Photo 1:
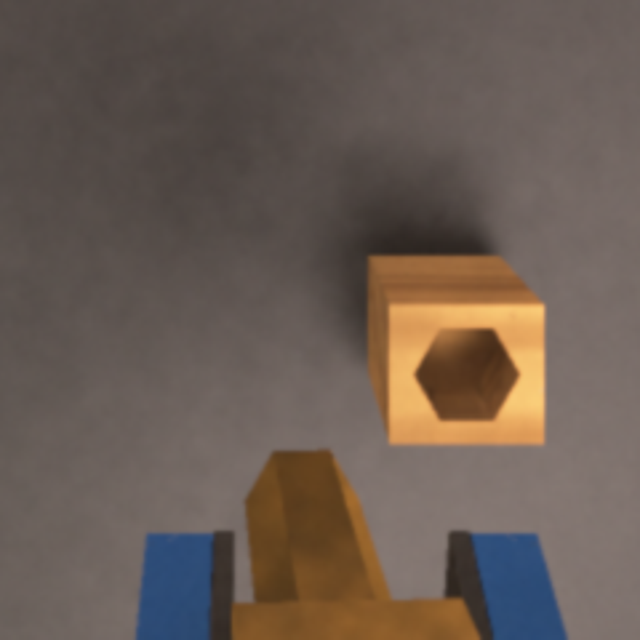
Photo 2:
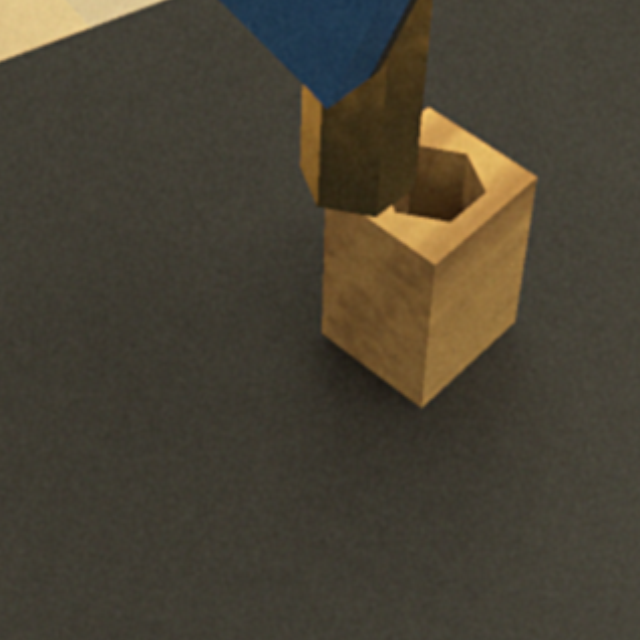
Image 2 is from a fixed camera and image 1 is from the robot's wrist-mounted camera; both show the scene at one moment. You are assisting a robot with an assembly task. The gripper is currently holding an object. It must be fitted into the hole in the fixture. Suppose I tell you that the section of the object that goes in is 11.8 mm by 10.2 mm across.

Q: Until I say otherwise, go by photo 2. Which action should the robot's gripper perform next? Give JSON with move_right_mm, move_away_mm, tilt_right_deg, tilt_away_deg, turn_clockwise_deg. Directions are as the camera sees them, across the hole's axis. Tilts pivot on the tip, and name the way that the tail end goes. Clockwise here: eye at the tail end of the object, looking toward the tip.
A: {"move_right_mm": 8.0, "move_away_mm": 20.1, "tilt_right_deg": -1, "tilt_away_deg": -3, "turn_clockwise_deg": 0}
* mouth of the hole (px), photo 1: (467, 374)
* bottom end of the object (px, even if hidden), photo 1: (301, 498)
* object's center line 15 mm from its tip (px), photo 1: (314, 561)
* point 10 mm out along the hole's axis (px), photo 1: (482, 402)
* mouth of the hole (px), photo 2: (431, 182)
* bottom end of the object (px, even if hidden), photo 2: (357, 180)
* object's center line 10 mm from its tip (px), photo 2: (361, 106)
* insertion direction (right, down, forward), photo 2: [-0.02, 0.70, 0.71]
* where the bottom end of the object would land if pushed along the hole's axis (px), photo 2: (351, 312)
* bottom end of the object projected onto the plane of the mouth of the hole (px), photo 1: (294, 426)
